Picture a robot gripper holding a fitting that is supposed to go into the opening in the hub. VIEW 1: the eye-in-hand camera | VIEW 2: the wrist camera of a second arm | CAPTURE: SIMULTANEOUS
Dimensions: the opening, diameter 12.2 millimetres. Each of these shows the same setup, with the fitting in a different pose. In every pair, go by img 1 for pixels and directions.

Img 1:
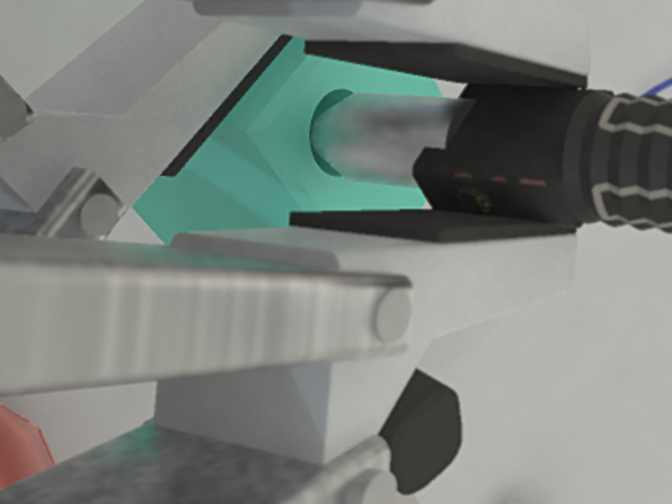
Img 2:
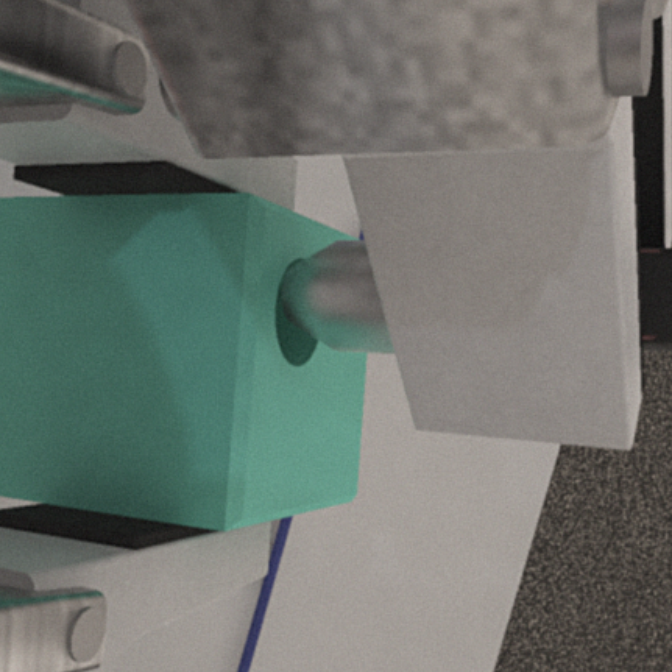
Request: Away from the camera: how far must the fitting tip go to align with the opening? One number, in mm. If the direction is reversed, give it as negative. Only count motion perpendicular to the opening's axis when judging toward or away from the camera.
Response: 3

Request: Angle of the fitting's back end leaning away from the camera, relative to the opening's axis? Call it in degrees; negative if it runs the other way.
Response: -1.3

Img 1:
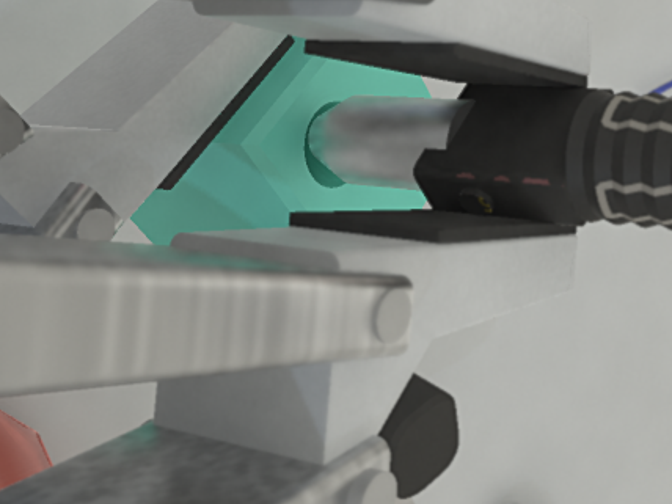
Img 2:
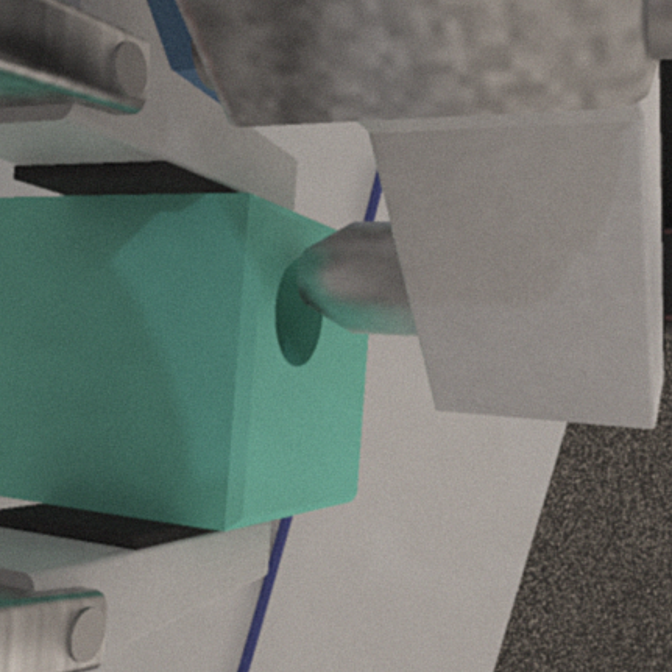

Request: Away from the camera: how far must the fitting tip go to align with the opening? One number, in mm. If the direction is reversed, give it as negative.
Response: 4

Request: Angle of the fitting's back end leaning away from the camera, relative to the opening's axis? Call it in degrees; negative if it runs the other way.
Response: 0.0
